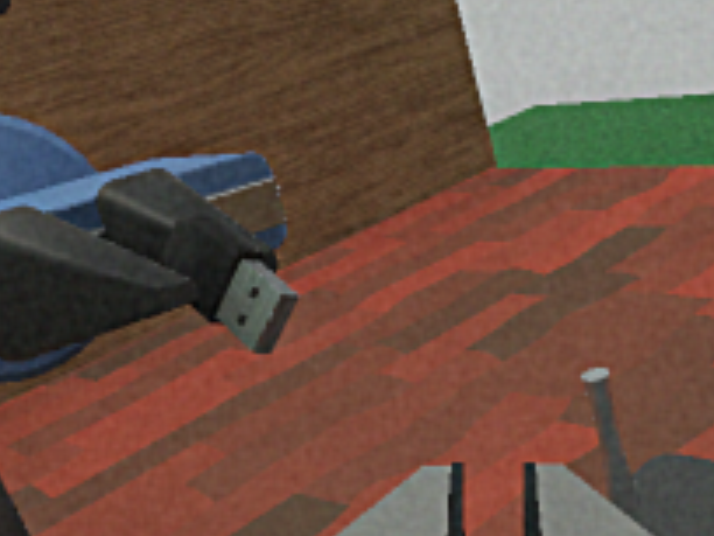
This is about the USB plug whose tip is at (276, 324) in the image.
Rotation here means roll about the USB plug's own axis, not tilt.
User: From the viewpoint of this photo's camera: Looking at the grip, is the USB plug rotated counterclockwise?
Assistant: No
